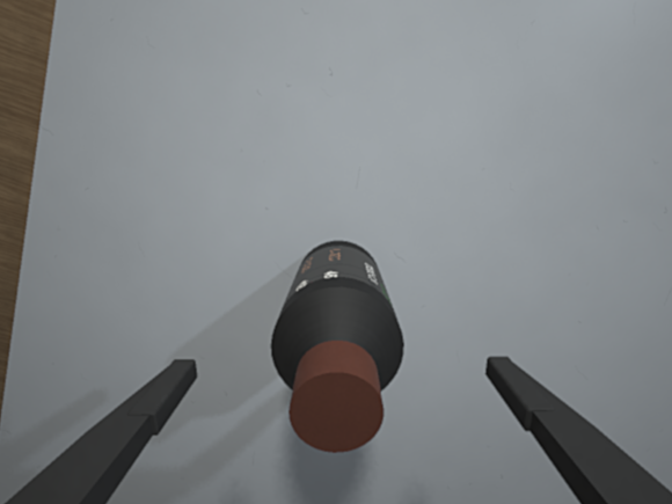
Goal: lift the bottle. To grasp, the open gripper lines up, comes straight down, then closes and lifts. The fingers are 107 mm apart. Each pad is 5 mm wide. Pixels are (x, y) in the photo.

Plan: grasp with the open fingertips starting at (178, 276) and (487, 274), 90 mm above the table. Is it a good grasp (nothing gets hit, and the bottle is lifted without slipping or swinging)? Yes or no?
No
